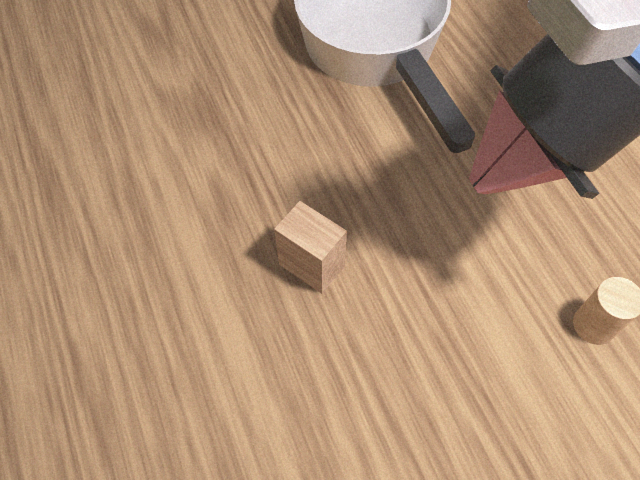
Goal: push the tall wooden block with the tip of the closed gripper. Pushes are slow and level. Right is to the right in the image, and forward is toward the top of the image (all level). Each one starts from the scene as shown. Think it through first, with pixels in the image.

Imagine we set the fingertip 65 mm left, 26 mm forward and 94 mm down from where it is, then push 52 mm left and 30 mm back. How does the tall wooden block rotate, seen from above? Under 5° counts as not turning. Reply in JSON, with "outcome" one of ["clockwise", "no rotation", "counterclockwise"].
Center of mass: (311, 248)
Path: (370, 224) to (307, 257)
Looking along the push, its line passes 5 mm left of the center of mass.
Pushing on the left turns it clockwise.
Answer: {"outcome": "clockwise"}

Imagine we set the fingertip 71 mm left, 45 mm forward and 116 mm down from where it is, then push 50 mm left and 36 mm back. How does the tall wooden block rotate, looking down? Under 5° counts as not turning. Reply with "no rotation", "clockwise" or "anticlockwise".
Center of mass: (311, 248)
Path: (361, 218) to (303, 255)
Looking along the push, its line passes 9 mm right of the center of mass.
Pushing on the right turns it counterclockwise.
Answer: anticlockwise
